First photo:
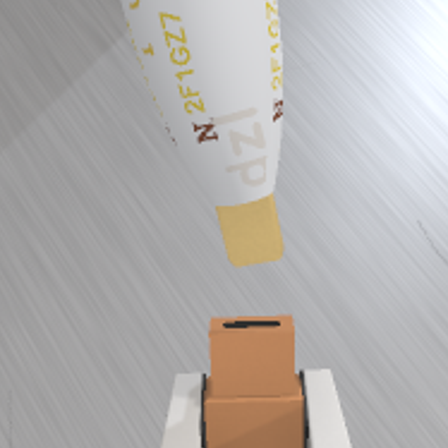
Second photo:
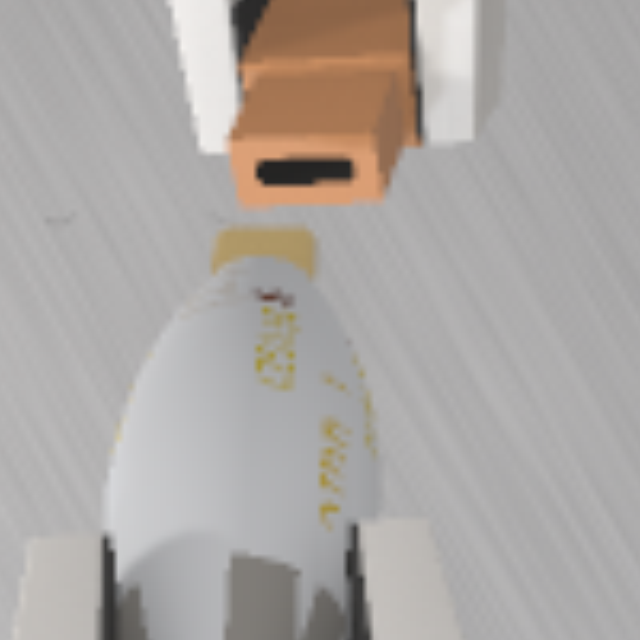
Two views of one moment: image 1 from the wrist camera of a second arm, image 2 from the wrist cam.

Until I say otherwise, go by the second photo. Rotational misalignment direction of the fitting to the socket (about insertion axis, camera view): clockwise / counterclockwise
clockwise
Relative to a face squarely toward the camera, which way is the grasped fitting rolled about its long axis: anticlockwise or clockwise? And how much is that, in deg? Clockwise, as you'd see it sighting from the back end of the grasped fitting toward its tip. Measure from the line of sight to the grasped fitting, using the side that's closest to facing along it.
5.9 deg anticlockwise
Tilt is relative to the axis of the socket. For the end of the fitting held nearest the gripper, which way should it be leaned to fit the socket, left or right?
left
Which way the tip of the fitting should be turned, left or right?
It should be turned to the right.
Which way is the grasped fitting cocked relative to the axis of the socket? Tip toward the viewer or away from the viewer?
away
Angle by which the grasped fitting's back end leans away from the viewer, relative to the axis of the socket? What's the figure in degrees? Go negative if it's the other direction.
-7.9
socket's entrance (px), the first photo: (251, 324)
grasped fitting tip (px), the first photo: (257, 261)
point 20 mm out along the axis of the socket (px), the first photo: (248, 214)
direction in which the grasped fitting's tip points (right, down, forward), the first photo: [0.23, 0.83, 0.51]
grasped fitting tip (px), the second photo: (266, 236)
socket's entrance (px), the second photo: (304, 171)
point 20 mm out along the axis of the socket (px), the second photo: (260, 282)
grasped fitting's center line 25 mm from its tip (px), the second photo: (253, 375)
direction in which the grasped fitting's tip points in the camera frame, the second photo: [0.07, -0.65, 0.75]
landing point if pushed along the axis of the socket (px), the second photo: (291, 173)
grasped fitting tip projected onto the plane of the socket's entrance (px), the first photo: (259, 323)
